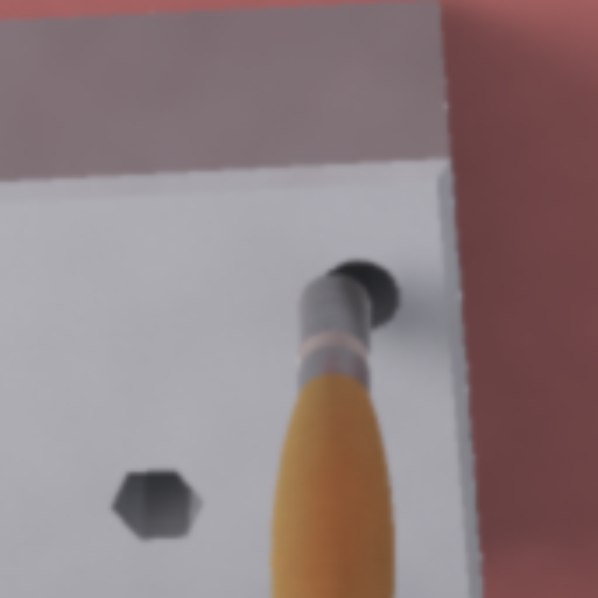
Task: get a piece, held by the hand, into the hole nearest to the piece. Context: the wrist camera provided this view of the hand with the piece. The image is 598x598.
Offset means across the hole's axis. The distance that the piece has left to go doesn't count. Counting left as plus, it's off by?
2.2 mm
